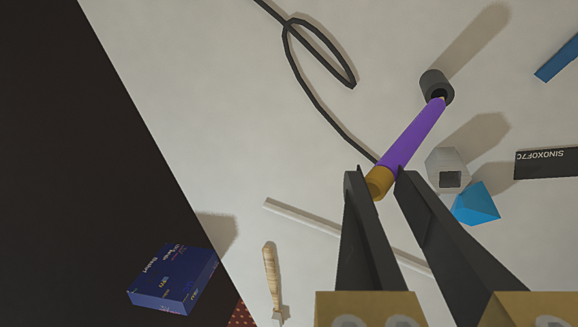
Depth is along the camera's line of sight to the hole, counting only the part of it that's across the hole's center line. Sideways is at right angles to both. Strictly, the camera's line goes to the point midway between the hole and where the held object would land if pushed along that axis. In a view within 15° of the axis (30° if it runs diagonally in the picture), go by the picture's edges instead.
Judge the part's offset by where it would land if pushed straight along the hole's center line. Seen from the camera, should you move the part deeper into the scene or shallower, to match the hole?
Deeper
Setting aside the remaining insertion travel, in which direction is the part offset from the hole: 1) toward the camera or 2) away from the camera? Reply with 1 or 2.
1
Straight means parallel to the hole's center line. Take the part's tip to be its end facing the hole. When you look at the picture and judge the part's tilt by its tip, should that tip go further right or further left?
The tip should go further left.
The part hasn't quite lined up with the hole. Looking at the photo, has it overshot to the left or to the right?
It has overshot to the right.
